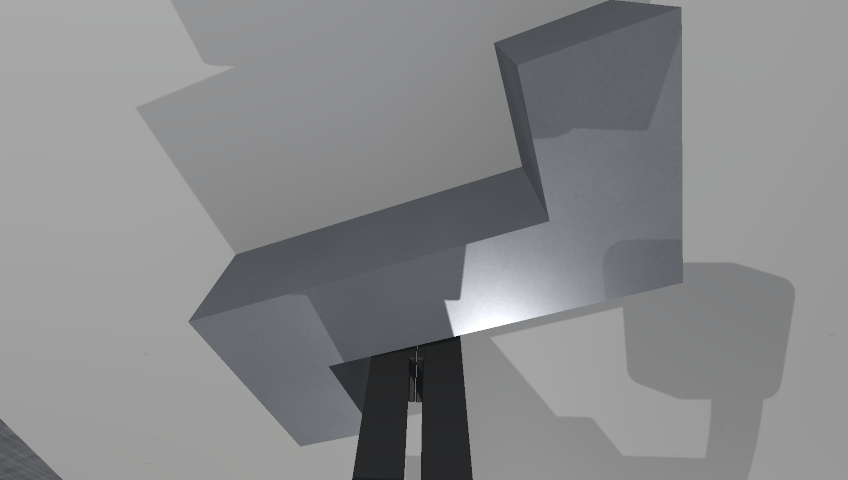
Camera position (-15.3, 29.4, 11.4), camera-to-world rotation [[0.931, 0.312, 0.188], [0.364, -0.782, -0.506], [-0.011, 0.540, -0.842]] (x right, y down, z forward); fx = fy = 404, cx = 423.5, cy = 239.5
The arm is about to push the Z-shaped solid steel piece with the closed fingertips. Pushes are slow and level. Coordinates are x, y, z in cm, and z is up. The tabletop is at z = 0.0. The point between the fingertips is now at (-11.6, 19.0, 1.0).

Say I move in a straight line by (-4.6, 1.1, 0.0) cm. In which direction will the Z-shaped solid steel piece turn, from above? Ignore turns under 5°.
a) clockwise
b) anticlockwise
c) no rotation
a
